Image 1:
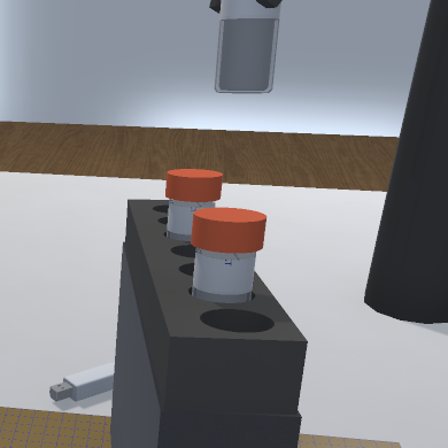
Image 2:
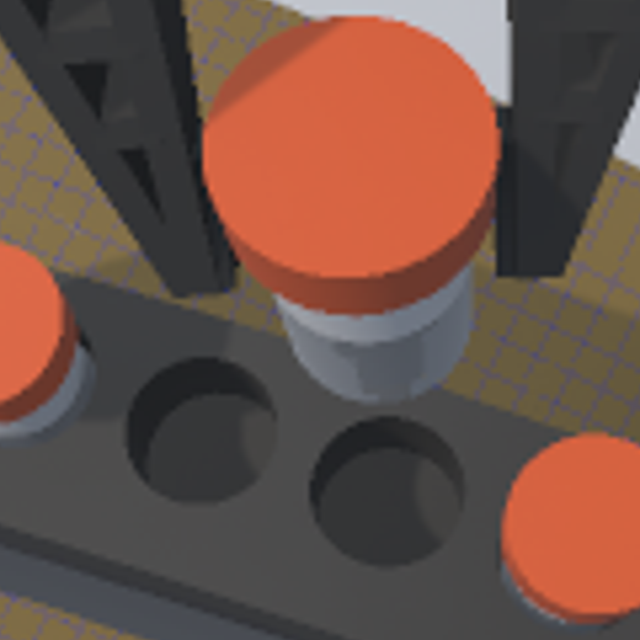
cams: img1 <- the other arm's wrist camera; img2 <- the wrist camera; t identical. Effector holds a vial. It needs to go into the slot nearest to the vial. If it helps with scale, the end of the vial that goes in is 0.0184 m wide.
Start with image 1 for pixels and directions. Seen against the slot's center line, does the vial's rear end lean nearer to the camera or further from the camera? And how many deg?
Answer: 1.8° further

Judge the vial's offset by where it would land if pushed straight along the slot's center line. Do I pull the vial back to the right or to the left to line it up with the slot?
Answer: left

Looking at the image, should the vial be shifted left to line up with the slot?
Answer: Yes

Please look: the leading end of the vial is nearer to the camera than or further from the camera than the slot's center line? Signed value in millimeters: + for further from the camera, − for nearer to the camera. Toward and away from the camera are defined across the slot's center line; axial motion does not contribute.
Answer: 3.0

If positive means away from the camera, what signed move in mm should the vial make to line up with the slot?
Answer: -3.0 mm
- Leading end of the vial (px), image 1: (242, 92)
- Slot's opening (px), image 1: (208, 270)
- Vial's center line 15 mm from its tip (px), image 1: (247, 43)
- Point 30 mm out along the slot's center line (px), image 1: (217, 184)
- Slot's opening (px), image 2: (387, 491)
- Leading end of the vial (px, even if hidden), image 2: (380, 318)
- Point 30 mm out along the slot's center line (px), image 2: (384, 441)
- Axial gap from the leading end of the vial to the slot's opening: 59.8 mm
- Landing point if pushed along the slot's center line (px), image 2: (387, 448)
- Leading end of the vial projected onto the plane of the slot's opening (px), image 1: (224, 269)

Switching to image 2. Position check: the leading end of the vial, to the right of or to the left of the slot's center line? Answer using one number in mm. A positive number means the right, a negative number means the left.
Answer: 0.0

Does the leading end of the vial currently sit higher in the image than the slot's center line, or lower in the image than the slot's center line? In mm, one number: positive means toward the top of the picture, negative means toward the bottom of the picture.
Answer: 5.9

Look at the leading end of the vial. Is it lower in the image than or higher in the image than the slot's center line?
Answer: Higher
